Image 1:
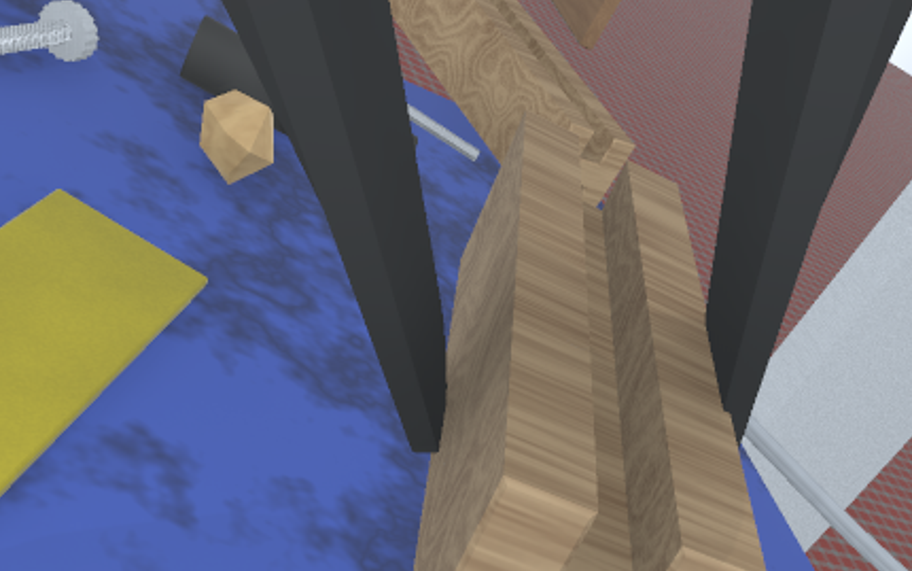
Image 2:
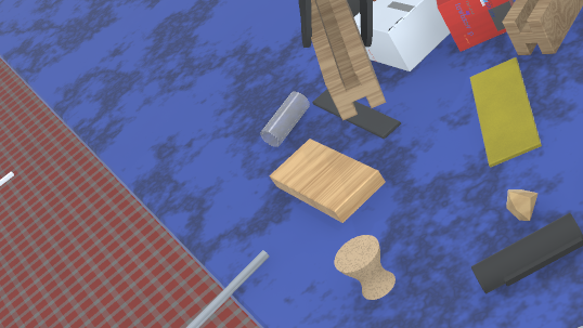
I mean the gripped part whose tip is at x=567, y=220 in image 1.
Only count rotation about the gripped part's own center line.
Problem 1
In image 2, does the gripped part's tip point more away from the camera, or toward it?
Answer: Toward

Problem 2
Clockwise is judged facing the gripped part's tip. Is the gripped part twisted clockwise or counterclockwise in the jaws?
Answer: Counterclockwise

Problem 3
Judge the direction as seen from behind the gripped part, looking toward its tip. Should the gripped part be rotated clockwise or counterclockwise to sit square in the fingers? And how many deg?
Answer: Counterclockwise, 25.9°

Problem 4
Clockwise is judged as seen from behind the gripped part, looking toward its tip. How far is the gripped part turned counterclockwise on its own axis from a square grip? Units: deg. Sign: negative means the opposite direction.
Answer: -25.9

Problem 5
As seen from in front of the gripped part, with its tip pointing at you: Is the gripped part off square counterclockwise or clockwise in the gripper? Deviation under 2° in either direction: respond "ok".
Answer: Counterclockwise
